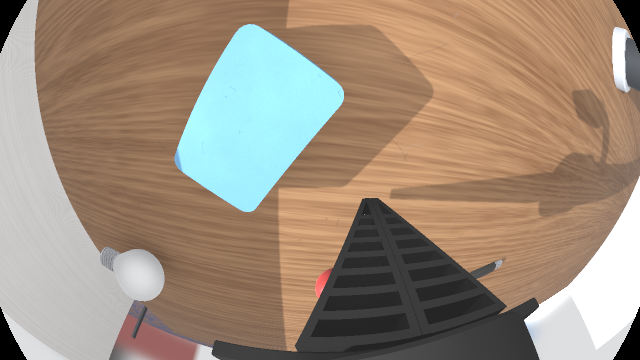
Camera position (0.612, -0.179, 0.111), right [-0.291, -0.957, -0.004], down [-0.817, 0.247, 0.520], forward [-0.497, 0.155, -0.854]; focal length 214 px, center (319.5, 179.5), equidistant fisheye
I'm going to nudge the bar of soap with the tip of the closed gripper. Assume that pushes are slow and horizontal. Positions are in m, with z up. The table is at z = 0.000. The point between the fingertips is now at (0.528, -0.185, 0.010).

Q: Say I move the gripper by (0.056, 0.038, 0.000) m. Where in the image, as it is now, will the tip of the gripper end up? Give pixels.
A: (274, 135)

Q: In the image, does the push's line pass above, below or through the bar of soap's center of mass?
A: Through it

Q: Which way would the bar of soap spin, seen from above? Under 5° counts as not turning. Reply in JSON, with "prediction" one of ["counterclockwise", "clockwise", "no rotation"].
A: {"prediction": "no rotation"}

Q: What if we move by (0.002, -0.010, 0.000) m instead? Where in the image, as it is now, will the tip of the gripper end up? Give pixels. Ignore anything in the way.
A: (384, 197)
